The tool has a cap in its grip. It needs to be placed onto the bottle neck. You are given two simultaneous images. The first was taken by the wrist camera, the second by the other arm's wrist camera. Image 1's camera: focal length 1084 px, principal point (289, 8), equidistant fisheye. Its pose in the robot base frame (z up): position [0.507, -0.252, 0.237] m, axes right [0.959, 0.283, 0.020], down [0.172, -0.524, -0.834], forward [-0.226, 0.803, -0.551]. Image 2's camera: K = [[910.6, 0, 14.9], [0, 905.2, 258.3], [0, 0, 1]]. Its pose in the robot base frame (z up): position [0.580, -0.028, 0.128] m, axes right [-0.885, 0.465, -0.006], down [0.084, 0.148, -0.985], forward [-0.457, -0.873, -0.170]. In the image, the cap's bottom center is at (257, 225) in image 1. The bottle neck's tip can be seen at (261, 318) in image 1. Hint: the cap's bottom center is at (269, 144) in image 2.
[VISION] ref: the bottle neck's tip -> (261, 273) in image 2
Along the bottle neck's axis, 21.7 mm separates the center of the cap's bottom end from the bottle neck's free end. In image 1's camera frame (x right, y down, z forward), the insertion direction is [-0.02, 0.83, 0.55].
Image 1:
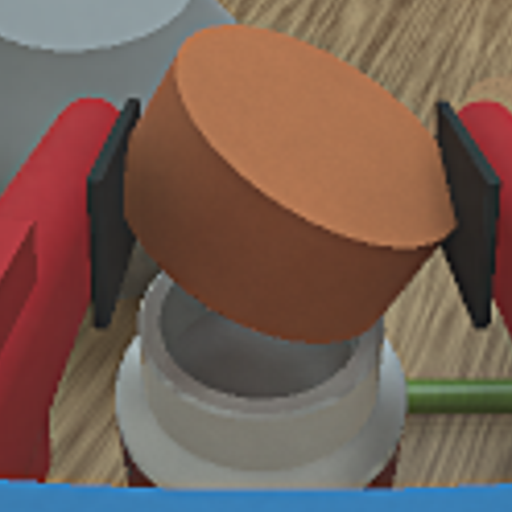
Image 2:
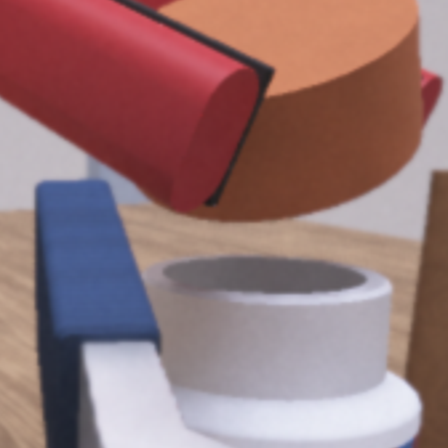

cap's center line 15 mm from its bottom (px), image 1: (306, 154)
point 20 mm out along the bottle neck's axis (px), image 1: (261, 233)
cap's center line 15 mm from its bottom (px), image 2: (258, 61)
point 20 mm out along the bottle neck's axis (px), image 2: (266, 155)
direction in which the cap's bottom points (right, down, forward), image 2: [0.27, 0.80, 0.54]
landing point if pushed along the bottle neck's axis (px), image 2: (264, 273)
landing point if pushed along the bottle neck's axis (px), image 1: (257, 317)
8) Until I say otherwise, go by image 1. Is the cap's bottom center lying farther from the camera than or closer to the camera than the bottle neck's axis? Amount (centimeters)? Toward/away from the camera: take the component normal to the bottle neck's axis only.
0.00 cm
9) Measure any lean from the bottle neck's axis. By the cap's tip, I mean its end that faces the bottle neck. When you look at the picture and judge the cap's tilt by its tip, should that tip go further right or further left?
The tip should go further right.
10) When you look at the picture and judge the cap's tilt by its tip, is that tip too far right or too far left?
The tip is too far left.
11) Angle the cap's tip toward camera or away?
away
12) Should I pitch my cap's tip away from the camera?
Yes.
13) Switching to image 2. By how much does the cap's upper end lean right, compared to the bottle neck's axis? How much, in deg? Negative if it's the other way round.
-8.6
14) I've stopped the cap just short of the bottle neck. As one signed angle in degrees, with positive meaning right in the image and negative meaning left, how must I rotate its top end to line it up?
8.6°
